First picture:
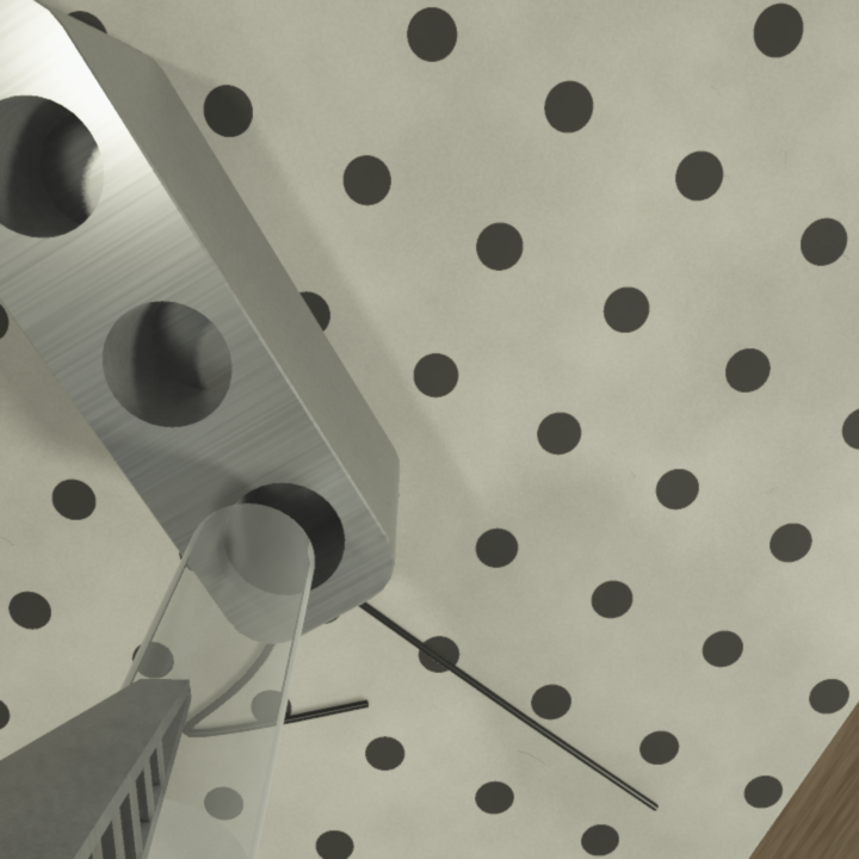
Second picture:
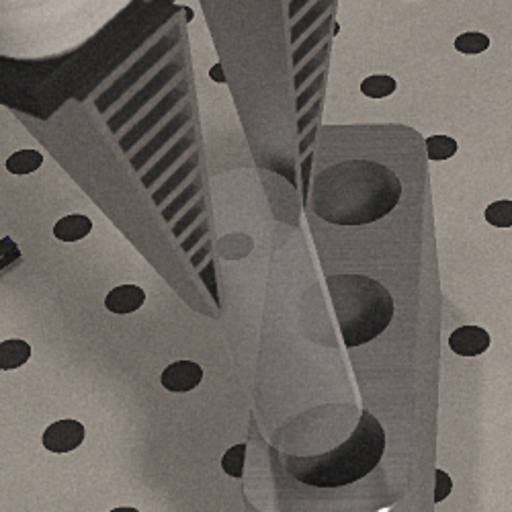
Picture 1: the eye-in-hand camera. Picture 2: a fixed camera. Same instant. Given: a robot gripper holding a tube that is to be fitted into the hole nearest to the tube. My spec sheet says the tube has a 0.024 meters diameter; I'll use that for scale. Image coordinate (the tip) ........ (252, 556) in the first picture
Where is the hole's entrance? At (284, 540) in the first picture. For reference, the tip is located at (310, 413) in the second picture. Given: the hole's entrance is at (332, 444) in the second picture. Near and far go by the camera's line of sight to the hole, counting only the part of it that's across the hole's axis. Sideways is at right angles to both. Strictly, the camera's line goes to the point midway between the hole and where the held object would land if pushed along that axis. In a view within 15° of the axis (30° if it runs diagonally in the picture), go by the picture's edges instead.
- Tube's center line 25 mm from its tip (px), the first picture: (226, 635)
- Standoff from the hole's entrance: 8.3 mm
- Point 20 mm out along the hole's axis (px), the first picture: (268, 583)
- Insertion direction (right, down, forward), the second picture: [0.05, 0.63, 0.78]
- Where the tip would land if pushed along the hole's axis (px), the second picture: (315, 435)
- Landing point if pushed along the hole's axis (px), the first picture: (260, 539)

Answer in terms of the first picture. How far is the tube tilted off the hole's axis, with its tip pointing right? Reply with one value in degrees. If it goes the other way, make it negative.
-2.9

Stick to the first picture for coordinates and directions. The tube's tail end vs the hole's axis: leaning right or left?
Right

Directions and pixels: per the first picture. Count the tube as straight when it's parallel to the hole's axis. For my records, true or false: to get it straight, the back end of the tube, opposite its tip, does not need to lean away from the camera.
True

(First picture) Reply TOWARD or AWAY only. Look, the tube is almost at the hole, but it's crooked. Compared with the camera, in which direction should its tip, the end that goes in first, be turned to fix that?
AWAY

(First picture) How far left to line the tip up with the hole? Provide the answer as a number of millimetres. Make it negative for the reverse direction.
-4.5

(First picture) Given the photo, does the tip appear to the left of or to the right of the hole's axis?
Left
